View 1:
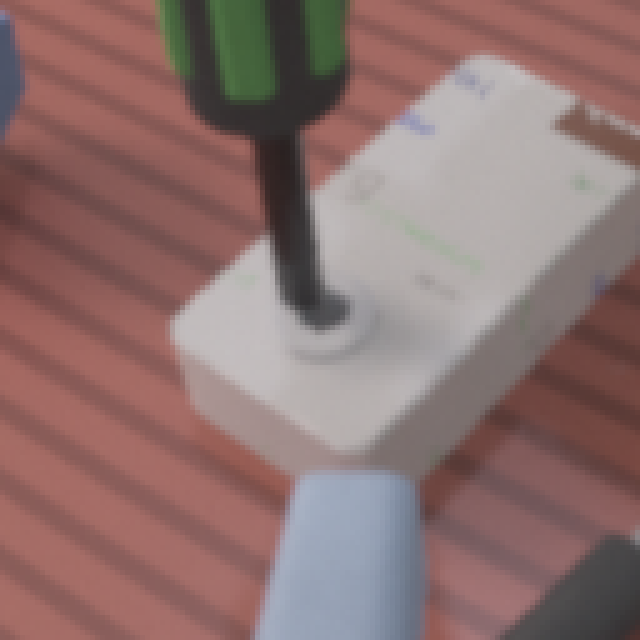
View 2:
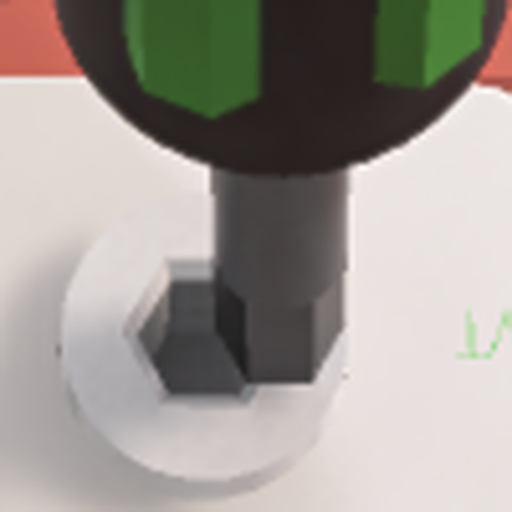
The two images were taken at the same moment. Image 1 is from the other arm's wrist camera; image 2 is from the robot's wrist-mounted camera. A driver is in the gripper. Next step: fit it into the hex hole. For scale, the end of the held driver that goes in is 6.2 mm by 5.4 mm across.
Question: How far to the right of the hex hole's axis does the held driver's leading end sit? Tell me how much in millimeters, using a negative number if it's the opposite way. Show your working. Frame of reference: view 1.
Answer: Bottom at (302, 296), hex hole at (323, 310)
Gap along the axis ≈ 0.3 mm
Pushed straight in, it lands at (303, 298)
Its miss has a component of 17.3 px to the left
Scale that way ≈ 7.78 px/mm
Offset = 17.3 / 7.78 = 2.2 mm
So: -2.2
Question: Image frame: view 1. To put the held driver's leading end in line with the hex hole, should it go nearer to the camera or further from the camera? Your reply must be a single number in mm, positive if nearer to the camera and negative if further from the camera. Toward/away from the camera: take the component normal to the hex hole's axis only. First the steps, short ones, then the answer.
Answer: View 1: bottom at (302, 296), hex hole at (323, 310)
View 2: bottom at (279, 329), hex hole at (205, 331)
Let g be the gap along the axis, d the offset away from view 1's camera, and s the offset to the right in view 1
s ≈ -2.2 mm
In view 1 it looks 2.3 mm out along the axis: 0.66 g + 0.75 d + 0.01 s = 2.3
In view 2 it looks 0.5 mm out along the axis: 0.37 g - 0.5 d - 0.78 s = 0.5
Solving: g = 0.4 mm, d = 2.7 mm
So: 2.7
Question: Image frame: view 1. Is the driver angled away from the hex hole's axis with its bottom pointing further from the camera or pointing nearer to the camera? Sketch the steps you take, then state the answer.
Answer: If it were straight, the driver would be seen about 42° from end-on
It's seen about 39° from end-on
Its rear end leans 42 - 39 = 3° nearer to the camera, so its bottom points further from the camera
So: Further
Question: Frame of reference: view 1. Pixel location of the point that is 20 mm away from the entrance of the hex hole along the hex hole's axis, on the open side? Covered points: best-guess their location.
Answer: (300, 202)
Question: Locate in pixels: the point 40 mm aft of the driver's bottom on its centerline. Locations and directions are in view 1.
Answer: (266, 71)
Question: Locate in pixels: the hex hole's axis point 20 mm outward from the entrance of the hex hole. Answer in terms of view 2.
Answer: (223, 150)
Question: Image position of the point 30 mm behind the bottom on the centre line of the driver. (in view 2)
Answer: (280, 47)
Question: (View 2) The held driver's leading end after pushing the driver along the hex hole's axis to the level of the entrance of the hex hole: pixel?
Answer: (279, 331)
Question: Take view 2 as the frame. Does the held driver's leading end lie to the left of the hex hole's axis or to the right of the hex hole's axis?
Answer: Right
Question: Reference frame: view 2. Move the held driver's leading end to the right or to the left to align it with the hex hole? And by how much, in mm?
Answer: Left, 3.5 mm
